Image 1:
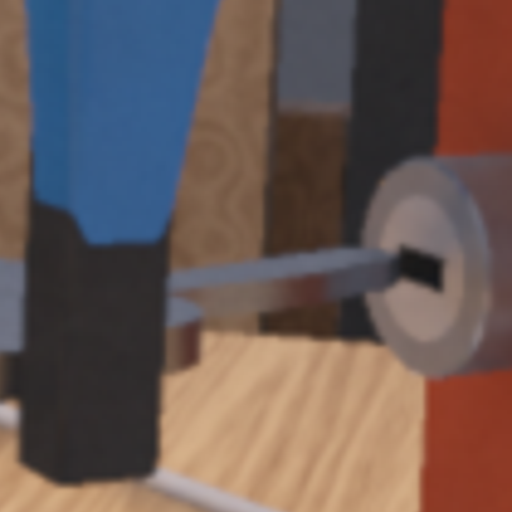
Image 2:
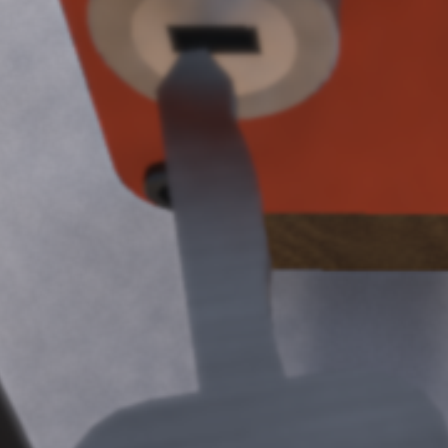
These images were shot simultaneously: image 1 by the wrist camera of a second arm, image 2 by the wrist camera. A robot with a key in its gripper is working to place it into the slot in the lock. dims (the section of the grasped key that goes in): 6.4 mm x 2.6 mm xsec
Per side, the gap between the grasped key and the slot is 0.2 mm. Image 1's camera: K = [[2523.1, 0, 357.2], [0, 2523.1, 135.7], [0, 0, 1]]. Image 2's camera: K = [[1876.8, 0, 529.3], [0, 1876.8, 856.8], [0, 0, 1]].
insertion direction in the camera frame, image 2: [0.00, -0.96, 0.29]
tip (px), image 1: (391, 266)

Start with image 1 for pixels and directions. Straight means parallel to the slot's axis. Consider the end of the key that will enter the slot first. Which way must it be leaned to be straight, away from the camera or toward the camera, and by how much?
Toward the camera, 10°
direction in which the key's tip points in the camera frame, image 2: [-0.18, -0.94, 0.29]

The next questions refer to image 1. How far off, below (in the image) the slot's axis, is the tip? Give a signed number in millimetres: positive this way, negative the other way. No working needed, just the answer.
-0.4

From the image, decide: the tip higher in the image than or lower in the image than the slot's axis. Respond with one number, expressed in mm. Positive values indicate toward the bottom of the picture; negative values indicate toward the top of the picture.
-0.4
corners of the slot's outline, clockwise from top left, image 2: (165, 24), (256, 24), (262, 53), (172, 53)
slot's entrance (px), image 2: (214, 39)
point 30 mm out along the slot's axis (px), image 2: (193, 386)
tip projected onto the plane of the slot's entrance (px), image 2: (197, 38)
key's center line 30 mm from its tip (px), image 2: (249, 408)
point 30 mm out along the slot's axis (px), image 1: (111, 294)

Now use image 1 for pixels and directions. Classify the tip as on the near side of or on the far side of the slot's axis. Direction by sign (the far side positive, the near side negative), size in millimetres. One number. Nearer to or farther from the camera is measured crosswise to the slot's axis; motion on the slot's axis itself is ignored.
1.2

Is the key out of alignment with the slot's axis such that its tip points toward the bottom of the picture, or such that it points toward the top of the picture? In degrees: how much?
up, 2°

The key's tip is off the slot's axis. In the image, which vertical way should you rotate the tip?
Down
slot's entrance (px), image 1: (421, 268)
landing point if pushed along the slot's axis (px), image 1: (412, 265)
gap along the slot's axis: 2.2 mm
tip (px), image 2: (196, 63)
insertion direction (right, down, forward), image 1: [0.83, -0.04, 0.56]

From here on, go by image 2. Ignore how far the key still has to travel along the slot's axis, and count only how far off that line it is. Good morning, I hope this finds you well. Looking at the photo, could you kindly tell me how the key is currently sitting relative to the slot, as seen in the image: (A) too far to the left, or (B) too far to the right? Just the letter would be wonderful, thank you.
A
